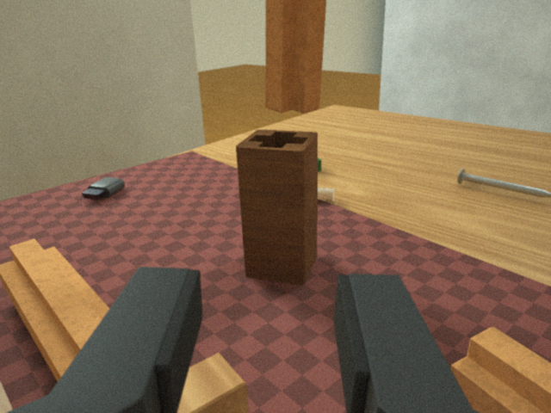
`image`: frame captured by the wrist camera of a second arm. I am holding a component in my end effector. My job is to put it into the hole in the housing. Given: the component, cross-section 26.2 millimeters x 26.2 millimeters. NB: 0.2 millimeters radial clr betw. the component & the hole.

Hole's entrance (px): [278, 139]
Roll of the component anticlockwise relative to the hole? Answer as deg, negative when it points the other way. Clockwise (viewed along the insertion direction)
-30
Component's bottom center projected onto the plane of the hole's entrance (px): [292, 128]
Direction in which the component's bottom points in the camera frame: [-0.02, 0.87, 0.50]
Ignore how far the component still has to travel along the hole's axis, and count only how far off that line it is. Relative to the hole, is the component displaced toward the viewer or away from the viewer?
Away from the viewer
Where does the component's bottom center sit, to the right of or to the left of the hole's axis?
Right
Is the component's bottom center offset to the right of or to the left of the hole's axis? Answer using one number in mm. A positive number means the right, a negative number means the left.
7.2
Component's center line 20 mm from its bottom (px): [293, 64]
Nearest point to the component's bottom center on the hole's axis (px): [277, 114]
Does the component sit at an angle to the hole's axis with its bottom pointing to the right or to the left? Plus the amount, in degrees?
Left, 3 degrees
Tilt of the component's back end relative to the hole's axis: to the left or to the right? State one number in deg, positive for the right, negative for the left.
3
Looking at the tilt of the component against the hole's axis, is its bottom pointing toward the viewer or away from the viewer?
Away
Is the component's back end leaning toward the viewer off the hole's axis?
Yes
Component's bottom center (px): [292, 105]
